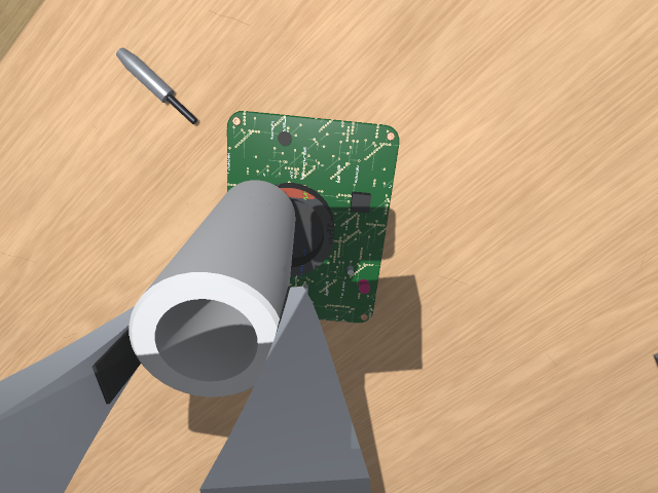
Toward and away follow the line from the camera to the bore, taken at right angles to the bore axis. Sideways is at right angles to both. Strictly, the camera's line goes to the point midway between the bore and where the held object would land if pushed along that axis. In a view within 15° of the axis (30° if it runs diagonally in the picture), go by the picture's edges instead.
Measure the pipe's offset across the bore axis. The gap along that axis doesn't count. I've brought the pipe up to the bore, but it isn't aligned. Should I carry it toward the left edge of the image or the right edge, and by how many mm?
The right edge, 17.8 mm
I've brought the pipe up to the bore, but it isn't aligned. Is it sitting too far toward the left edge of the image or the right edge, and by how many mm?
The left edge, 17.8 mm
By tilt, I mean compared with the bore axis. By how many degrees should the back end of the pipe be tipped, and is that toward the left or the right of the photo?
4.6°, toward the left.
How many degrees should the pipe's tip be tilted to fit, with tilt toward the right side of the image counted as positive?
4.6°
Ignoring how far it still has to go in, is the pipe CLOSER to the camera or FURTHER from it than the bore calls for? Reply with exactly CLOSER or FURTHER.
CLOSER
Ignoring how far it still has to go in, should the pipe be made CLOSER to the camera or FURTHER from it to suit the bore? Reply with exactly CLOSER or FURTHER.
FURTHER
